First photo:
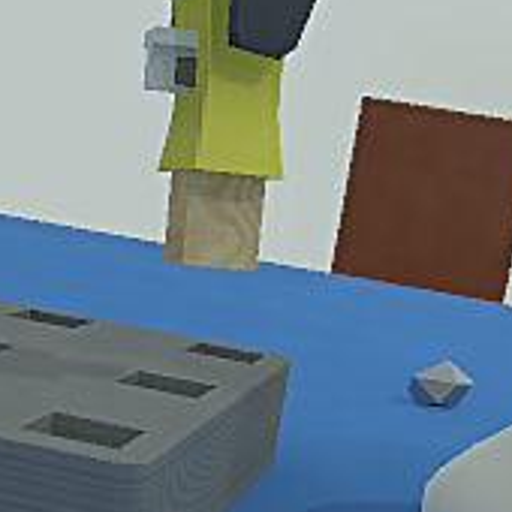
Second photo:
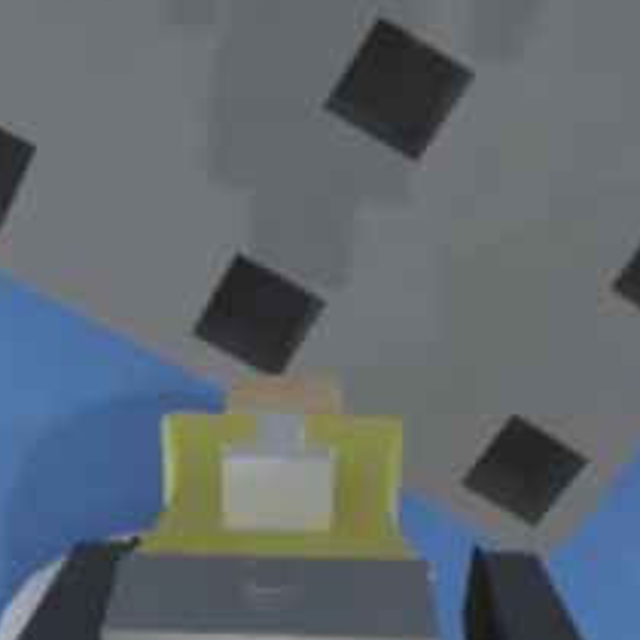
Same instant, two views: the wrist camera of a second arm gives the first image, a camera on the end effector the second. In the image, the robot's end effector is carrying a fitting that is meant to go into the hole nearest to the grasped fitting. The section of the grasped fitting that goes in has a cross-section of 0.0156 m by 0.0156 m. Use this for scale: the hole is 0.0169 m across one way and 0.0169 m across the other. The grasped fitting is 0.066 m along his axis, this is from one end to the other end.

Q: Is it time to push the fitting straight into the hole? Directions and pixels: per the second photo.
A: Not yet. Tilt the fitting's back end 4° left and 3° away from the camera, pivoting on its leading end. Turn it 28° clockwise, as seen from its back end. Shift the fitting 8.7 mm left and 4.8 mm toward the camera. Then slide it straight in.

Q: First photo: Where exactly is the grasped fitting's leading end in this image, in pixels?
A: [209, 266]

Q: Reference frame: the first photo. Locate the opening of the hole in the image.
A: [167, 384]

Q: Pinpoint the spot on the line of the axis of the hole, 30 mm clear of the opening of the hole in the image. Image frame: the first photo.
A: [190, 236]

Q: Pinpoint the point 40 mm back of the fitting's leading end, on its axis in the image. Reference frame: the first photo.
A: [228, 63]

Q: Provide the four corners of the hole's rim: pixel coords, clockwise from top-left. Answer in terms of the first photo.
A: [115, 382], [139, 370], [216, 386], [197, 398]

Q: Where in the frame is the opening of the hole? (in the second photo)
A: [257, 318]

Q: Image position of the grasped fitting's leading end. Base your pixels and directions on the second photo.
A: [285, 422]

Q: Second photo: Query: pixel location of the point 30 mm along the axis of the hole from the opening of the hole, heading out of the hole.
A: [229, 394]

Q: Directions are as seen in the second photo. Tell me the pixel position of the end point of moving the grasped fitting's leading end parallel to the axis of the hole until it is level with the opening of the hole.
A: [300, 358]

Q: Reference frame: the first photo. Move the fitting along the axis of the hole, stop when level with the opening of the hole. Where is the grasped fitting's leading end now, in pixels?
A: [191, 380]

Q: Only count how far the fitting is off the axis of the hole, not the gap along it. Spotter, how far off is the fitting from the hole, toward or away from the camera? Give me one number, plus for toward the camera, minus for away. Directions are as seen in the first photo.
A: -8.8 mm

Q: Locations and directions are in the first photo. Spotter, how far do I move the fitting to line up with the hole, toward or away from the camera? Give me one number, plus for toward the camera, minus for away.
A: +8.8 mm
